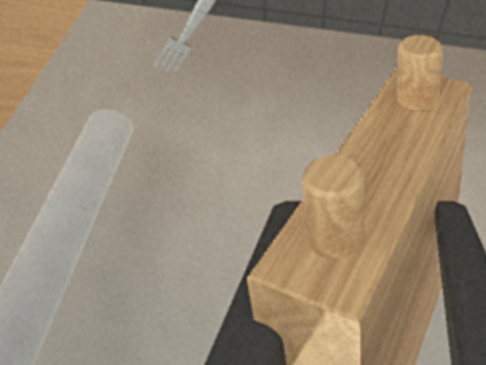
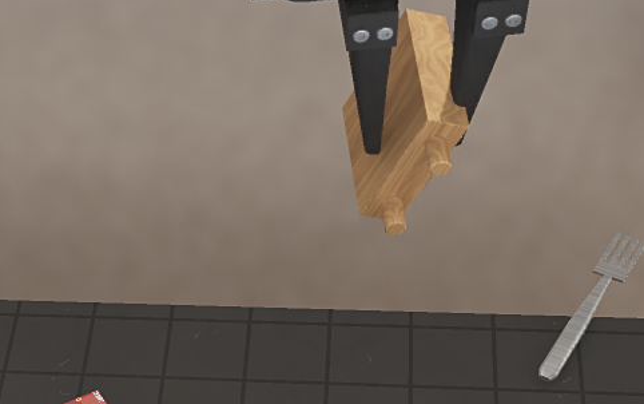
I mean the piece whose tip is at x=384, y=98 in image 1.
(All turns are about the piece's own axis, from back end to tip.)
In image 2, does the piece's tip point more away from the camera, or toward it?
Toward
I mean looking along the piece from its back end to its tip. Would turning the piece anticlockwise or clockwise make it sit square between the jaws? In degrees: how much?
Clockwise, 23 deg
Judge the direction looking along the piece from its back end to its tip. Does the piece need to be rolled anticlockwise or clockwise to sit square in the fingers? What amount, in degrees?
Clockwise, 23 deg
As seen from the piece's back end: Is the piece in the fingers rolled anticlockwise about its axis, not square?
Yes
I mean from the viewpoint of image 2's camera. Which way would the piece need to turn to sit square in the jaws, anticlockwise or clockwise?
Anticlockwise
